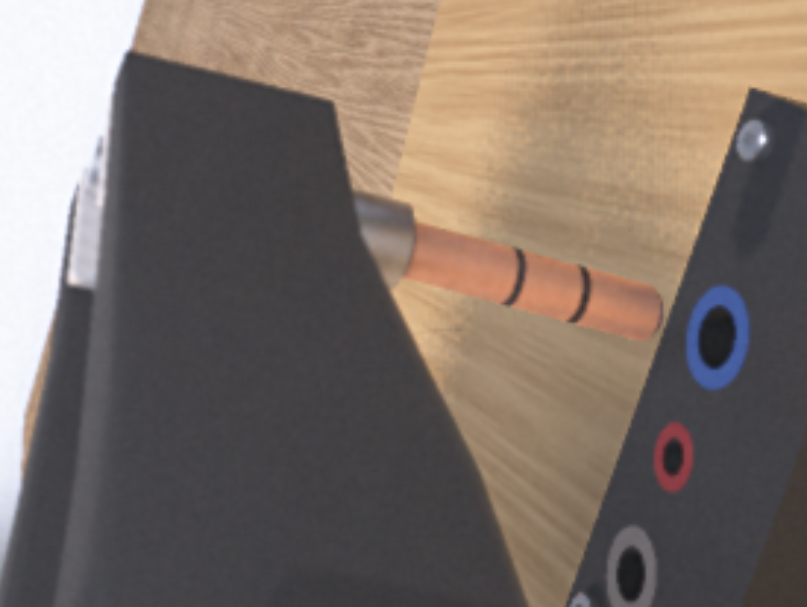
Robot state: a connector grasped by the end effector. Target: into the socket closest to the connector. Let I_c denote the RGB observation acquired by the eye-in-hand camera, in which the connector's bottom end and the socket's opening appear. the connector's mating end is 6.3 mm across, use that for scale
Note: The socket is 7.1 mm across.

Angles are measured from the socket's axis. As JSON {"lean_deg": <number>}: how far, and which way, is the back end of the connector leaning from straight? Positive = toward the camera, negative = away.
{"lean_deg": -2}

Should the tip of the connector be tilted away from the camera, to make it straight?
Yes

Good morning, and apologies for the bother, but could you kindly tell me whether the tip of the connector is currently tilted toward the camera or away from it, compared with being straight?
Toward
